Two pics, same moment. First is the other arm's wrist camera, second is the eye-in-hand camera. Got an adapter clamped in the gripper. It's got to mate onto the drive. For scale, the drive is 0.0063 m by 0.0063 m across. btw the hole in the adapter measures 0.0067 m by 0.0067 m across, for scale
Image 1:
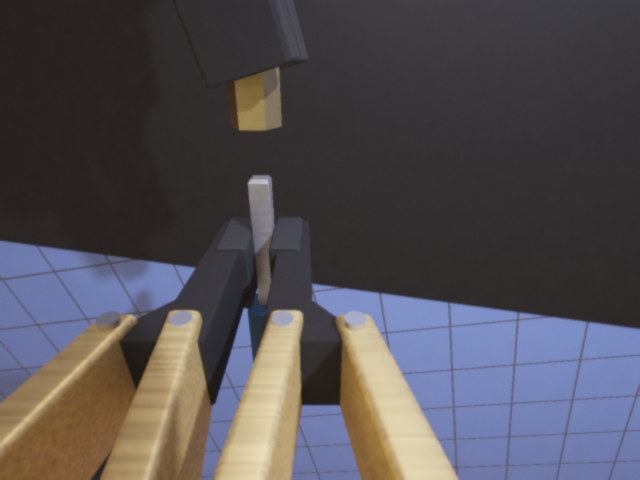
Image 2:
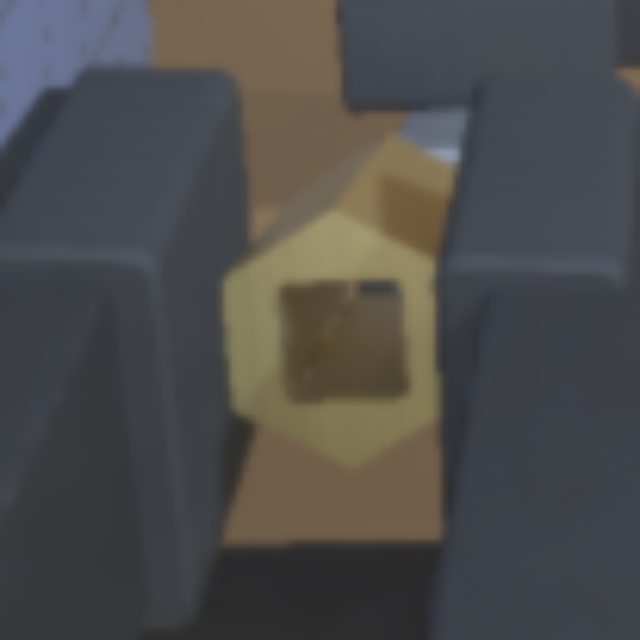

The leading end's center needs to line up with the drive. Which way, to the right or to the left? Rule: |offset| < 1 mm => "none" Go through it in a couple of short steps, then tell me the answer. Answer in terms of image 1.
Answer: Leading end at [256, 127], drive at [259, 177]
Gap along the axis ≈ 14.6 mm
Pushed straight on, it lands at [260, 177]
Its miss has a component of 0.5 px to the right
Scale that way ≈ 3.36 px/mm
Offset = 0.5 / 3.36 = 0.1 mm
=> none
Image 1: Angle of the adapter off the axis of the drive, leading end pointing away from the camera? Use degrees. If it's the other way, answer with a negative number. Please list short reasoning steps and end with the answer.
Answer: If it were straight, the adapter would be seen about 81° from end-on
It's seen about 81° from end-on
Its back end leans 81 - 81 = 0°
=> 0
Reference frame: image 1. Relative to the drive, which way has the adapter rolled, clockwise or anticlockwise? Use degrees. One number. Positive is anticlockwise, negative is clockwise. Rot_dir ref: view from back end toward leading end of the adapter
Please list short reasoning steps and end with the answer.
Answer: Across its leading end, its midline runs from [232, 127] to [280, 127]
Matched to the drive, that would run from [232, 127] to [280, 127]
So it's rolled about 0°
=> 0
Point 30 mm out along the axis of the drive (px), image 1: [251, 66]
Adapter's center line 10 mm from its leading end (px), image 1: [253, 89]
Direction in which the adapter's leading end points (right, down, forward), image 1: [0.00, 0.90, 0.44]
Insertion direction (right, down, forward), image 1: [0.00, 0.90, 0.44]
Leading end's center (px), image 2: [398, 242]
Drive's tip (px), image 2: [426, 197]
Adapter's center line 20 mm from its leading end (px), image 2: [351, 325]
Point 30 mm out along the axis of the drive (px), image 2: [365, 306]
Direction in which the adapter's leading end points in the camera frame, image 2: [0.02, -0.23, 0.97]
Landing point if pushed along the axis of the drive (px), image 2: [425, 195]
